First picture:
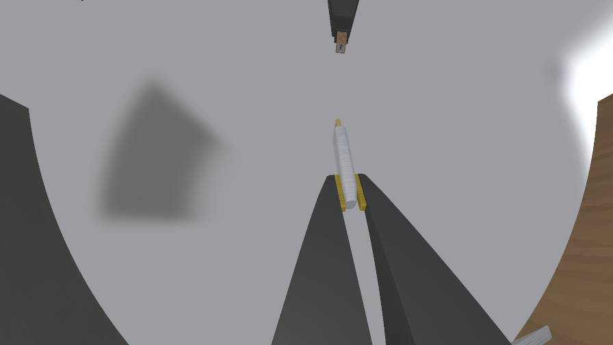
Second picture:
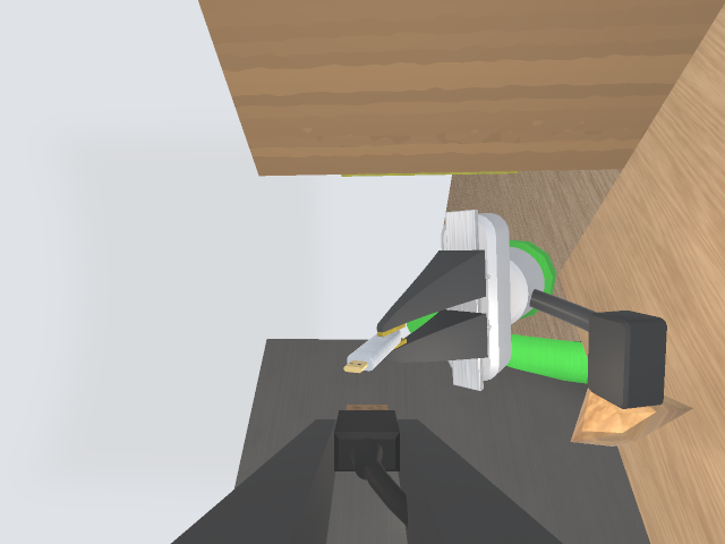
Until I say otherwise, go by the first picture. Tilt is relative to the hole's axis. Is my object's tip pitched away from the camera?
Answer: Yes.

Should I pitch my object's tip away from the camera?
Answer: No.

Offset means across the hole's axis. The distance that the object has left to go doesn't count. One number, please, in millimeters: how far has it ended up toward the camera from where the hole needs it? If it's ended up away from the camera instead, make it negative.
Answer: -6.1 mm

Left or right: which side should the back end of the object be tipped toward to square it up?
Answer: Left

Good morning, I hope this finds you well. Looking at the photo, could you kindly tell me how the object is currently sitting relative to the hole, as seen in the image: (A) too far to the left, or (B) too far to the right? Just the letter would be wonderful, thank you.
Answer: B

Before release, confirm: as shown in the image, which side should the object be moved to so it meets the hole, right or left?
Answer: Left
